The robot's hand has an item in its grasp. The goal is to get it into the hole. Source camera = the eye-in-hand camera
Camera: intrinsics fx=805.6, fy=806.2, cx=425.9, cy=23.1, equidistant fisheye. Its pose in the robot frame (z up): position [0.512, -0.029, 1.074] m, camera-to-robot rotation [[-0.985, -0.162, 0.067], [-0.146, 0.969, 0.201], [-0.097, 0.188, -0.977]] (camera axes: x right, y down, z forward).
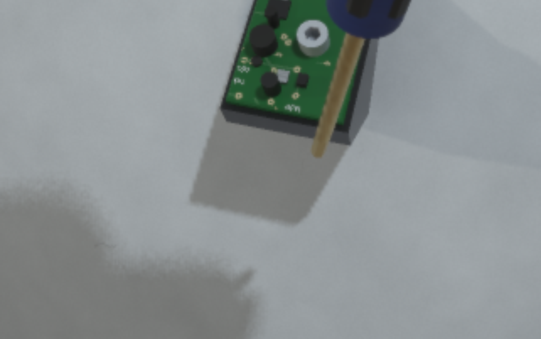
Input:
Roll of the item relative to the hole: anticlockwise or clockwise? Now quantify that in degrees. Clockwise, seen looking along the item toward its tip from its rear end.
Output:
Can't tell exactly from this view: somewhere between 15° clockwise and 18° anticlockwise. A closer look or another angle would help.
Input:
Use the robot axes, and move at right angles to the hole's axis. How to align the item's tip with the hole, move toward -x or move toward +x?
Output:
+x
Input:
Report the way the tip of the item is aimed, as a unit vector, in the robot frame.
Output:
[0.21, 0.71, -0.67]
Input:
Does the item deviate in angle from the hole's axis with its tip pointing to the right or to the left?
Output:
left
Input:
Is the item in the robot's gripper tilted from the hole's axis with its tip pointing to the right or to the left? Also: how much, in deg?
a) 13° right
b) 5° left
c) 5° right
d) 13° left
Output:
d
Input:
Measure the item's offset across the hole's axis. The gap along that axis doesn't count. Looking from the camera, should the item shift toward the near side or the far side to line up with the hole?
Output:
Far side
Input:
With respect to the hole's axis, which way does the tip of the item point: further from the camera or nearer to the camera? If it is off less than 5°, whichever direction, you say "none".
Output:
none
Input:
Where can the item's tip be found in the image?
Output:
[317, 151]
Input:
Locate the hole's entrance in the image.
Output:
[312, 33]
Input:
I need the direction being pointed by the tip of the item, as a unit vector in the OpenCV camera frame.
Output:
[-0.24, 0.53, 0.81]
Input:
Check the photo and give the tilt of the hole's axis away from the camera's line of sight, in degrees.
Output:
29
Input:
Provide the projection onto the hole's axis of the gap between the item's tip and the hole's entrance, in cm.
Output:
0.3
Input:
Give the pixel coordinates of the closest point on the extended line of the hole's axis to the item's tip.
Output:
[311, 27]
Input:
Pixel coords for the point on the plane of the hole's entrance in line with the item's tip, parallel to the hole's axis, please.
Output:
[319, 156]
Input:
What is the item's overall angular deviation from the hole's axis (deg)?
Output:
13
